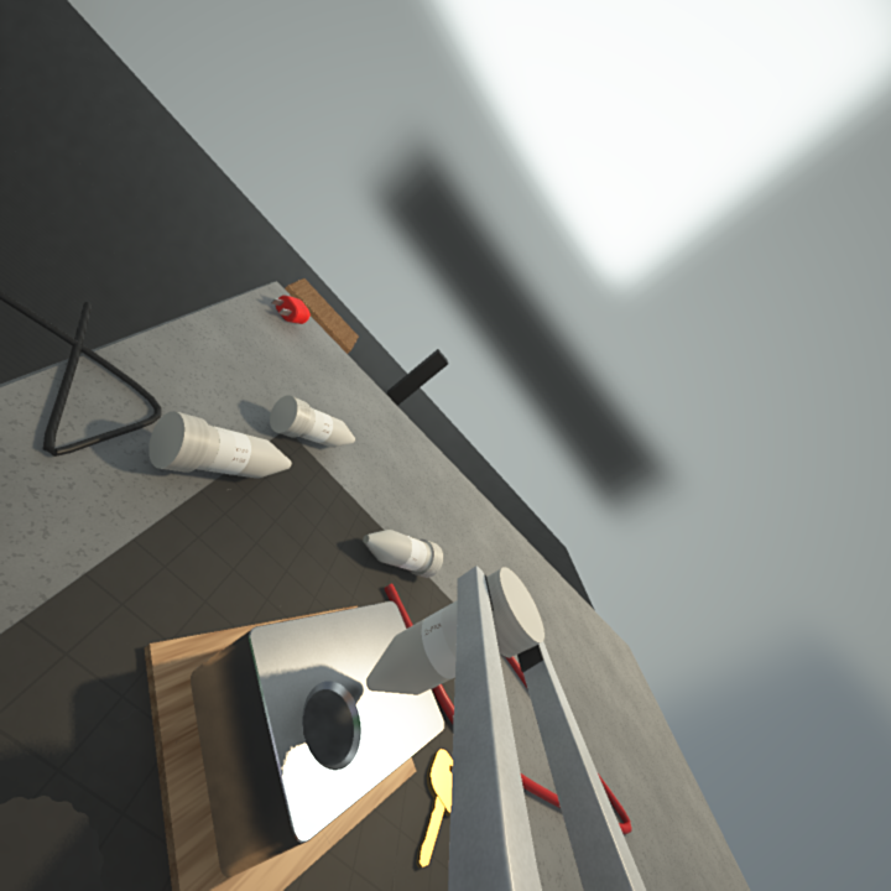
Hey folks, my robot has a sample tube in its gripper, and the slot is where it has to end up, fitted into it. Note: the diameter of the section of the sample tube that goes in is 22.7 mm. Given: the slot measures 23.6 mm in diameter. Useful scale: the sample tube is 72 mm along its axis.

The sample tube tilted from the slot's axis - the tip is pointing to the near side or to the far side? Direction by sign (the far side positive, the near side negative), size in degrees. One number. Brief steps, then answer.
If it were straight, the sample tube would be seen about 51° from end-on
It's seen about 52° from end-on
Its rear end leans 52 - 51 = 1° to the far side, so its tip points to the near side
So: -1

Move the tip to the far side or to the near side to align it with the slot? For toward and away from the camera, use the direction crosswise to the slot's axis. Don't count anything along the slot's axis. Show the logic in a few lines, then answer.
Tip at [370, 683], slot at [333, 723]
Gap along the axis ≈ 3.4 mm
Pushed straight in, it lands at [364, 687]
Its miss has a component of 41.3 px to the far side
Scale that way ≈ 1.96 px/mm
Offset = 41.3 / 1.96 = 21.1 mm
So: near side

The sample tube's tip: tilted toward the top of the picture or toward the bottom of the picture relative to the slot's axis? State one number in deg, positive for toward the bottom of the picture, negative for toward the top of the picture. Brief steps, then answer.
Tip at [370, 683]
50 mm back along its center line: [471, 630]
If it were straight, that would be at [468, 626]
The difference has a component of 4.6 px toward the bottom of the picture
At about 2.96 px/mm, that's 4.6 / 2.96 = 1.6 mm
Its rear end leans asin(1.6 / 50) = 2° that way, so its tip points toward the top of the picture
So: -2

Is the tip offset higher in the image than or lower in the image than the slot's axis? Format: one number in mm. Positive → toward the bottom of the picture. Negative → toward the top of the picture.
-5.4
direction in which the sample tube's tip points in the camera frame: [-0.79, 0.55, 0.27]
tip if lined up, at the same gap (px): [340, 719]
